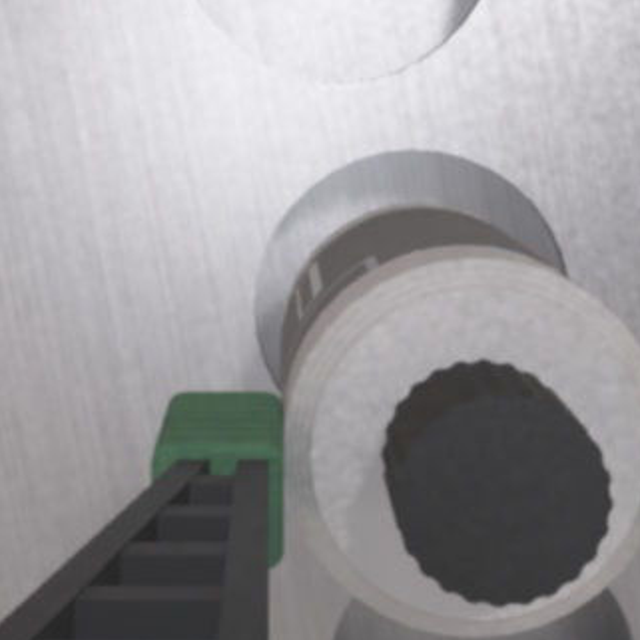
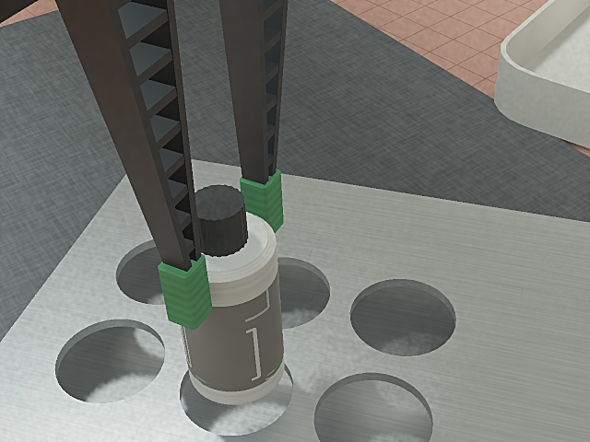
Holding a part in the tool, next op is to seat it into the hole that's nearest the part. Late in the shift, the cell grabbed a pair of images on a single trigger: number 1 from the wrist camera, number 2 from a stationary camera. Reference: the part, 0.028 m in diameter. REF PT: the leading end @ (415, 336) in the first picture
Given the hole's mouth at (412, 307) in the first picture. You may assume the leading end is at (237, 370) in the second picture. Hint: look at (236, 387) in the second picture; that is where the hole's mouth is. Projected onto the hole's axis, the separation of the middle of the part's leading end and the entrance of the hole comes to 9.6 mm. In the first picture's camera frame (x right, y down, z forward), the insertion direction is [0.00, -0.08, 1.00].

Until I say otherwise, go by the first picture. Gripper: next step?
It's lined up and straight, so push it straight in.
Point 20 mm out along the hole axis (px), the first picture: (430, 337)
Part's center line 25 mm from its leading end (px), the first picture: (440, 382)
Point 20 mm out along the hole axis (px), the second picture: (230, 344)
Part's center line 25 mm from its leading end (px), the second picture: (230, 311)
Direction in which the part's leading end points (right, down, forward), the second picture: [0.04, 0.76, 0.65]
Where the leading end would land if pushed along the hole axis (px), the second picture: (240, 390)
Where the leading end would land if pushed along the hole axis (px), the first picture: (408, 321)
